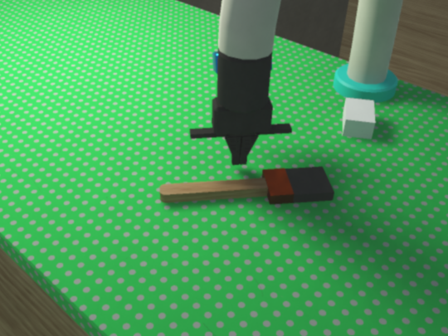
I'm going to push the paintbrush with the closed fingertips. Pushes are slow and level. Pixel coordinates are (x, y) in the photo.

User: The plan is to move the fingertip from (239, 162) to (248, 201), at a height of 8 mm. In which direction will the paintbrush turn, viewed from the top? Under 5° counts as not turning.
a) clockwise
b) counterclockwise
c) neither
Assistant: b
